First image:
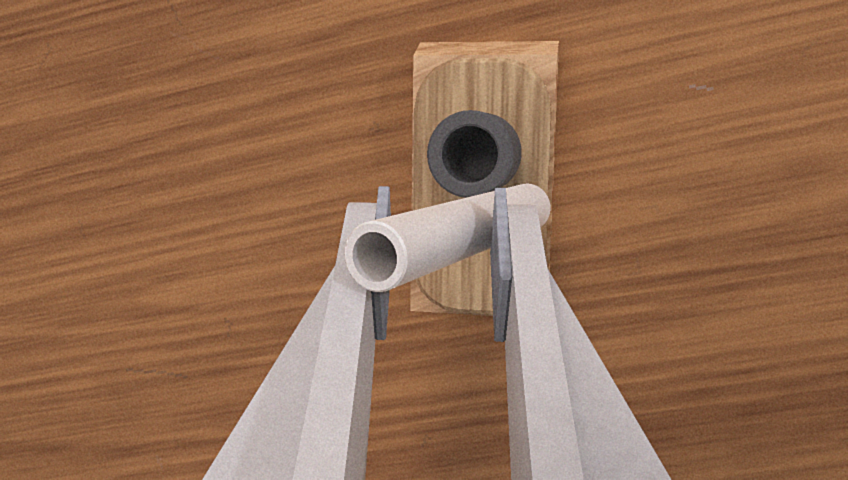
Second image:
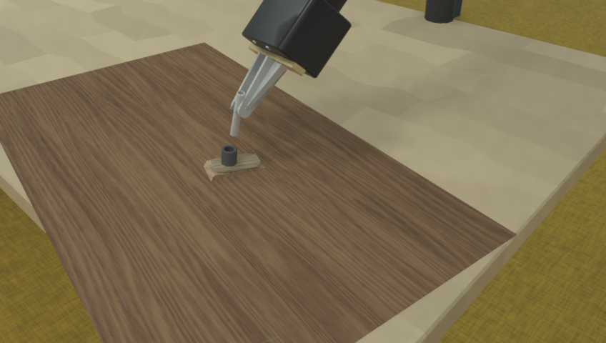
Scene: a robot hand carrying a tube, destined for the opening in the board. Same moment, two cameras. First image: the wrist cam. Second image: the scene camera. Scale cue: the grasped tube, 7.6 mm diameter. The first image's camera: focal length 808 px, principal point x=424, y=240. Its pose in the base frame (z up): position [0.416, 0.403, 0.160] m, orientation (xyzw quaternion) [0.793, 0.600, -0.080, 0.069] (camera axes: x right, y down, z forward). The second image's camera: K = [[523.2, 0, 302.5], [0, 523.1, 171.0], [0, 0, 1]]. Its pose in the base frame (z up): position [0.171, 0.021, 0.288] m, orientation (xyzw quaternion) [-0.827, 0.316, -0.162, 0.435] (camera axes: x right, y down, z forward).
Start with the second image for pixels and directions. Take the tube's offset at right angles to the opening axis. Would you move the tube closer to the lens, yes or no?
Yes
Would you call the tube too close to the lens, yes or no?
No
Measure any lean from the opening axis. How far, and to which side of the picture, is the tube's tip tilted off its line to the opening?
6° to the left
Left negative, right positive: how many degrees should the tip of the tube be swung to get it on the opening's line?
6°
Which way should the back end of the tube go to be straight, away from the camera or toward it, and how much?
Away from the camera, 13 degrees.
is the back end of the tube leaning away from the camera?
no
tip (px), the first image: x=527, y=207
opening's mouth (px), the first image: x=469, y=154
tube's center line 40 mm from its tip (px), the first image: x=415, y=243
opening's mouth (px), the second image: x=229, y=148
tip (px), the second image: x=234, y=134
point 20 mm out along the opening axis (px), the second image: x=229, y=130
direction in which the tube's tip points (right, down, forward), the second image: [-0.21, 0.70, 0.68]
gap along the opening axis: 9.3 mm
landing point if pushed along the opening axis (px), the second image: x=233, y=142
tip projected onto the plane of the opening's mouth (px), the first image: x=532, y=202
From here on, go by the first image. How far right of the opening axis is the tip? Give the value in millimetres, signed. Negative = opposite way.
10.9
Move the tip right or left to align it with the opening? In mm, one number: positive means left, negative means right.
10.9
